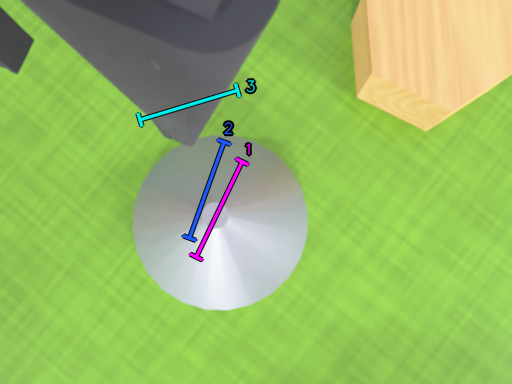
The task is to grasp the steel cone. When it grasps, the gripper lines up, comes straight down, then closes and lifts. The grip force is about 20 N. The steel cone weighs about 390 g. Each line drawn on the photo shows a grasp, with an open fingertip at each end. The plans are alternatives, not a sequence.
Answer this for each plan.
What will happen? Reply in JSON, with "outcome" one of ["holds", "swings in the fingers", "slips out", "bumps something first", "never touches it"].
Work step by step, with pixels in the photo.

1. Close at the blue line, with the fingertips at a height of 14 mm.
Open fingertips: [189, 238] and [224, 142]
Way in: a finger hits the steel cone at [197, 242].
Answer: {"outcome": "bumps something first"}

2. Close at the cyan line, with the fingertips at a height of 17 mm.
Open fingertips: [139, 119] and [237, 90]
Way in: clear.
Between the pads: nothing. They close 22 mm to the side of it.
Answer: {"outcome": "never touches it"}
